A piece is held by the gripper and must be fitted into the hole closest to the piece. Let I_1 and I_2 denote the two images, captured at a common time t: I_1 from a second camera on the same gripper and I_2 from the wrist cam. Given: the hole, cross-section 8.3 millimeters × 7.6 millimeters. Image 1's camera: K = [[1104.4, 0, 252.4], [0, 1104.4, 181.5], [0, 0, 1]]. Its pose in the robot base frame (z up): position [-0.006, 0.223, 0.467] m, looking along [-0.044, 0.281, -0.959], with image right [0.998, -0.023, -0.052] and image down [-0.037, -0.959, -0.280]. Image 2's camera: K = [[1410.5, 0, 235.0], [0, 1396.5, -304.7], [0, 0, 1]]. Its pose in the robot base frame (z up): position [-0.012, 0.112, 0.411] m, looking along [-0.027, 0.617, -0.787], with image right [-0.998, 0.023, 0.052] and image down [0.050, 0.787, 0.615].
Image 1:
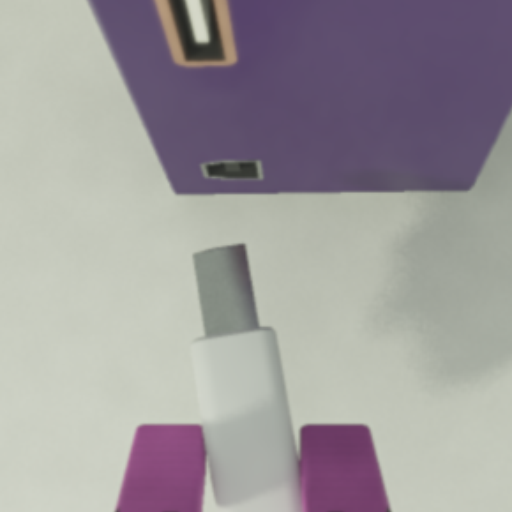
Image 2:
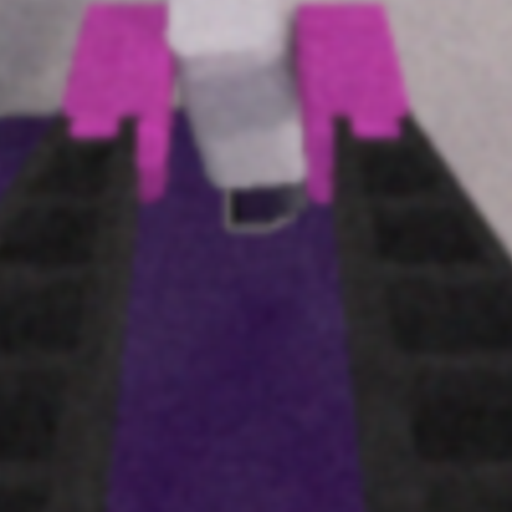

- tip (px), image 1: (219, 254)
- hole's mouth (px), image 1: (232, 170)
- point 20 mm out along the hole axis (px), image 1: (231, 303)
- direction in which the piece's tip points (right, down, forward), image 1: [-0.16, -0.94, 0.31]
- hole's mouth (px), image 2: (260, 195)
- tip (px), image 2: (275, 189)
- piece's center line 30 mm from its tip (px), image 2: (232, 32)
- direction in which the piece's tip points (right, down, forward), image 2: [0.16, 0.76, 0.63]
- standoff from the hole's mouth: 14.7 mm
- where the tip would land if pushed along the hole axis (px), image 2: (273, 258)
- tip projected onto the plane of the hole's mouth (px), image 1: (220, 152)
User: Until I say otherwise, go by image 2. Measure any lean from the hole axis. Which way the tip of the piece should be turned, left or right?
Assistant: It should be turned to the left.
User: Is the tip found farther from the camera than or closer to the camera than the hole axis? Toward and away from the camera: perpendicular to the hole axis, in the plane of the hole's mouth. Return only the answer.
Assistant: closer
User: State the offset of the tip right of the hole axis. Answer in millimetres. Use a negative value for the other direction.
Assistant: +1.8
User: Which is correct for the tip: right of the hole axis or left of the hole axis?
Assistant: right
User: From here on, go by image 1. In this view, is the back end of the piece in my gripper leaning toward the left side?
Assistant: No
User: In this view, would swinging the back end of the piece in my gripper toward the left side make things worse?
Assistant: No
